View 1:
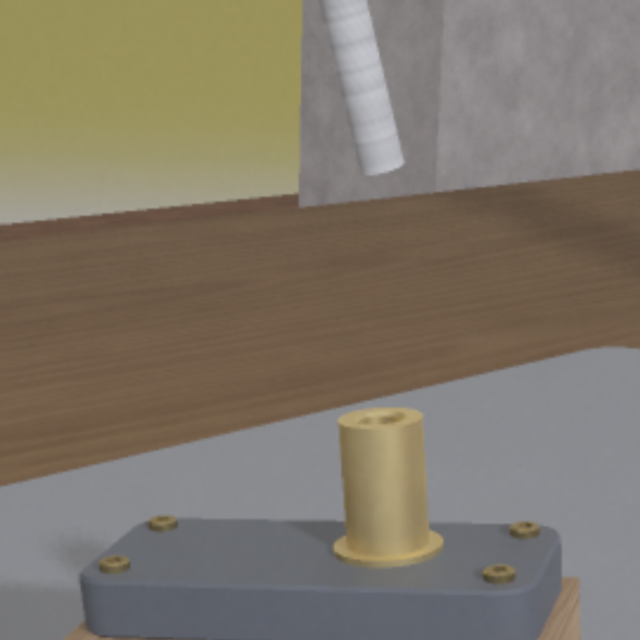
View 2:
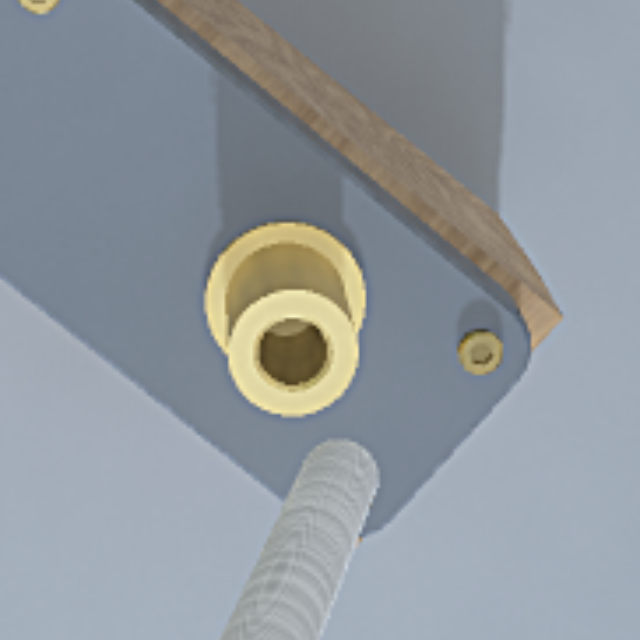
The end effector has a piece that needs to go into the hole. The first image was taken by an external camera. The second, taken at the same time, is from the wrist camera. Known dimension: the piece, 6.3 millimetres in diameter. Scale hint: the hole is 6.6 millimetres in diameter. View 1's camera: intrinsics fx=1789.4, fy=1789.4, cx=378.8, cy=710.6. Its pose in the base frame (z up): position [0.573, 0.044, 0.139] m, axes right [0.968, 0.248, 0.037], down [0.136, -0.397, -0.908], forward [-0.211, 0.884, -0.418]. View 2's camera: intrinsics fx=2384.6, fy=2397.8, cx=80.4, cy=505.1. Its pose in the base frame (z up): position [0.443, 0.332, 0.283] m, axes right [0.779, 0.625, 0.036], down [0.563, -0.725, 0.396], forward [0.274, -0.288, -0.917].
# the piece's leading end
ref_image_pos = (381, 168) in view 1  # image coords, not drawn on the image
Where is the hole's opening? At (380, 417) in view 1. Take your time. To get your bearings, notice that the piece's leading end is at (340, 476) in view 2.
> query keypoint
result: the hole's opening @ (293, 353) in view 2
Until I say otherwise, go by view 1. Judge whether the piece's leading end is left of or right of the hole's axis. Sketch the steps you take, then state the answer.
Tip at (381, 168), hole at (380, 417)
Gap along the axis ≈ 34.7 mm
Pushed straight in, it lands at (396, 415)
Its miss has a component of 16.2 px right
Scale that way ≈ 6.89 px/mm
Offset = 16.2 / 6.89 = 2.4 mm
Final answer: right

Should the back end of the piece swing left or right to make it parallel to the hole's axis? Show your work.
Tip at (381, 168)
20 mm back along its center line: (346, 17)
If it were straight, that would be at (372, 12)
The difference has a component of 26.7 px left
At about 7.53 px/mm, that's 26.7 / 7.53 = 3.5 mm
Its back end leans asin(3.5 / 20) = 10° that way, so its tip points right
Final answer: right

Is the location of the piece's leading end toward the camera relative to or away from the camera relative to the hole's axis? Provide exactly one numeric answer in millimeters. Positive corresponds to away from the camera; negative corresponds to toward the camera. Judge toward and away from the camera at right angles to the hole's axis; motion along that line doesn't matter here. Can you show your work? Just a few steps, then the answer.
View 1: tip at (381, 168), hole at (380, 417)
View 2: tip at (340, 476), hole at (293, 353)
Let g be the gap along the axis, d the offset away from view 1's camera, and s the offset to the right in view 1
s ≈ 2.3 mm
In view 1 it looks 33.8 mm out along the axis: 0.97 g + 0.24 d = 33.8
In view 2 it looks 10.4 mm out along the axis: 0.28 g - 0.8 d + 0.53 s = 10.4
Solving: g = 34.7 mm, d = 0.7 mm
Final answer: 0.7

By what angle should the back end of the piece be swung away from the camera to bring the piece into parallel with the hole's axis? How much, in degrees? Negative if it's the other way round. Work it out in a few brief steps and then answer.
If it were straight, the piece would be seen about 84° from end-on
It's seen about 79° from end-on
Its back end leans 84 - 79 = 5° toward the camera, so its tip points away from the camera
Final answer: 5
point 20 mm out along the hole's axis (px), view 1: (371, 278)
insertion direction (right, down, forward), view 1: [0.06, 0.92, 0.39]
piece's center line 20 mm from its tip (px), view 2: (303, 562)
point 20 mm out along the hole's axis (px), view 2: (302, 417)
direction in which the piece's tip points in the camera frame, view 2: [0.24, -0.33, 0.91]
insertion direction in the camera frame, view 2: [0.04, -0.34, 0.94]
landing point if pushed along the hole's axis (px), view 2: (318, 357)
